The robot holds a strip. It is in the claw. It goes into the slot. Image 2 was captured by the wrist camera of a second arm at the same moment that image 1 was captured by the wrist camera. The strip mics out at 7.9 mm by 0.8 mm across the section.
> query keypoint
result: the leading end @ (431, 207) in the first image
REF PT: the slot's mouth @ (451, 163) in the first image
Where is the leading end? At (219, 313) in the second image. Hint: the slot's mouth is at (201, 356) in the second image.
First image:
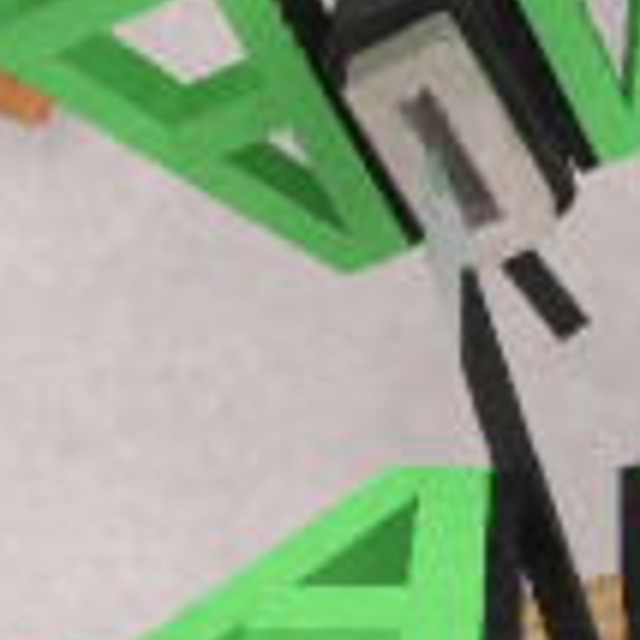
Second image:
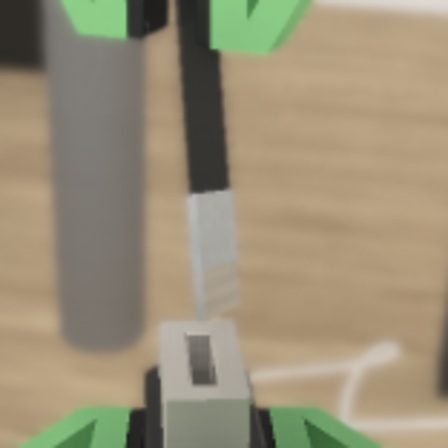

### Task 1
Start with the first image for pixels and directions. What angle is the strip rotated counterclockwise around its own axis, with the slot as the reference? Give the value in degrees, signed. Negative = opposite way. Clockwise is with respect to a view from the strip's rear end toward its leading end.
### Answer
-26.4
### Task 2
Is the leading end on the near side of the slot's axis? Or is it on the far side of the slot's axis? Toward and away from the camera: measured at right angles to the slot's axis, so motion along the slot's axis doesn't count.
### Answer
Far side
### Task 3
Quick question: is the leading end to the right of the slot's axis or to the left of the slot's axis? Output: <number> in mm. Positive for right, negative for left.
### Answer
-1.2
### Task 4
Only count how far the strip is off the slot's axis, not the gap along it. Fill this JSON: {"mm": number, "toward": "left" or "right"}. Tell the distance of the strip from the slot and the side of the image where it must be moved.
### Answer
{"mm": 1.2, "toward": "right"}
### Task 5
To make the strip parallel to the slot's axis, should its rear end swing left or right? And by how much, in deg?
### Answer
Left, 11.1°
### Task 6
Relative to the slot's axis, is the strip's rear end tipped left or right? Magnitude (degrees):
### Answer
Right, 11.1°
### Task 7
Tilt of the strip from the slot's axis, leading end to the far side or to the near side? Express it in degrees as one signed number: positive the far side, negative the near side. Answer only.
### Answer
-13.5
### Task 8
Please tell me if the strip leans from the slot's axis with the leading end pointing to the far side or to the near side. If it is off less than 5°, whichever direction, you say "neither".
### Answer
Near side
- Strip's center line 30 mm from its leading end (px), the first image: (564, 616)
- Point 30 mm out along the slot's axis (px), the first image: (457, 439)
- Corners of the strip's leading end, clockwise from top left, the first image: (423, 151), (437, 149), (440, 260), (426, 262)
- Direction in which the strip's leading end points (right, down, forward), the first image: [-0.22, -0.50, 0.84]
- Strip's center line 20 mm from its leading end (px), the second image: (201, 69)
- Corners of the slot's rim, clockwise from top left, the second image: (186, 332), (209, 331), (218, 383), (192, 384)
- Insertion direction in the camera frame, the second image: [0.00, 0.96, 0.29]
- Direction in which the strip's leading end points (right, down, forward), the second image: [0.08, 1.00, 0.00]
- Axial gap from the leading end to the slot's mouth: 3.9 mm
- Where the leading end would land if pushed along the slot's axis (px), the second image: (218, 354)
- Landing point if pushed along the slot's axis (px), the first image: (431, 179)
